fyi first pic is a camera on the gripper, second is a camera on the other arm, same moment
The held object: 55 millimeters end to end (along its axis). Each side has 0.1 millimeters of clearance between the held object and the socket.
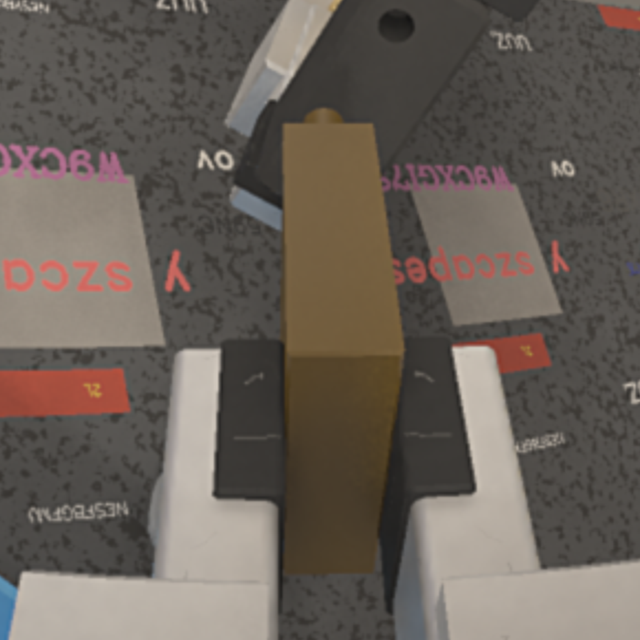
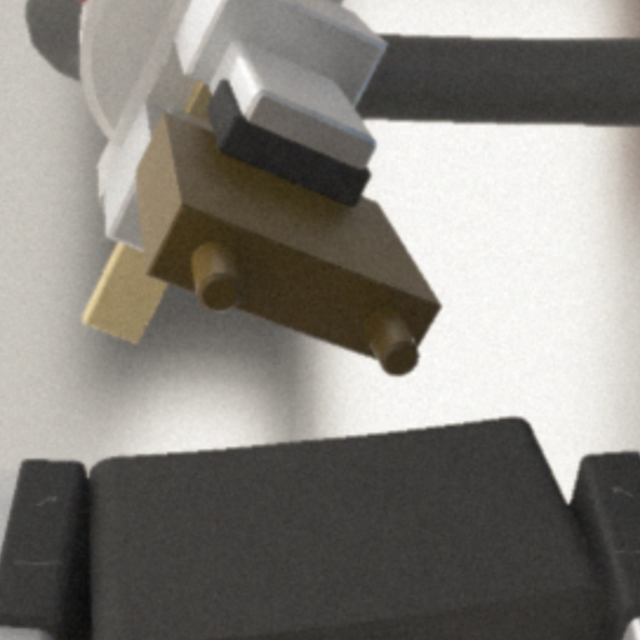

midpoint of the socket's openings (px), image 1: x=354, y=88
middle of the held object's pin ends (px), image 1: x=320, y=198
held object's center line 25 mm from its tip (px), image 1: x=326, y=309
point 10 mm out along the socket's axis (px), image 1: x=349, y=116
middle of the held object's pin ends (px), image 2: x=313, y=329
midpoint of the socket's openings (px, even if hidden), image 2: x=301, y=474
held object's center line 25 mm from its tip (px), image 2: x=284, y=254
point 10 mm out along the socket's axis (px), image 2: x=287, y=418
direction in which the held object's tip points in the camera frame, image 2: [0.14, 0.27, -0.95]
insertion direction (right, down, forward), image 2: [0.13, 0.43, -0.89]
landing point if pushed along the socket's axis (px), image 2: x=352, y=469
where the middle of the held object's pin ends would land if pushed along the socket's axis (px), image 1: x=337, y=115

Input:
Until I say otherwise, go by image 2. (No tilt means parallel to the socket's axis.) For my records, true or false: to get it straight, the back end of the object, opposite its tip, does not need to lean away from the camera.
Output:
True

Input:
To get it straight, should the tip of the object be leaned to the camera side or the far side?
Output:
Lean it 9.6° to the far side.

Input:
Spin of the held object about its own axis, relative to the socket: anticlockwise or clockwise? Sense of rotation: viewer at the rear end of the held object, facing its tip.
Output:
anticlockwise

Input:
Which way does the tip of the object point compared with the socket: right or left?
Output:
Right

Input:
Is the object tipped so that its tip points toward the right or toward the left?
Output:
Its tip points toward the right.

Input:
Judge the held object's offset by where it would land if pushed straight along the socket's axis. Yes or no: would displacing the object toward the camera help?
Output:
Yes

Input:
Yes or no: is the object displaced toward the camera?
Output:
No

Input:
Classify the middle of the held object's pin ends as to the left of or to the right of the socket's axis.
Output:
right

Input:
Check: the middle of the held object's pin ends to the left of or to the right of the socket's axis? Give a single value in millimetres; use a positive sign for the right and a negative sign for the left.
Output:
6.0

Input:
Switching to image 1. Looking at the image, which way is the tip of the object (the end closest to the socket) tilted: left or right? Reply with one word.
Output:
left

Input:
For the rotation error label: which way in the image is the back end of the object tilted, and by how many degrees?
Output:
Right, 9.3°

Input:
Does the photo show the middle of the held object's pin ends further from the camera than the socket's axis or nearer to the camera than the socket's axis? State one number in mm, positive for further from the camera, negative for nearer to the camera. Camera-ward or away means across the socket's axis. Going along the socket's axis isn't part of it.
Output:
5.8
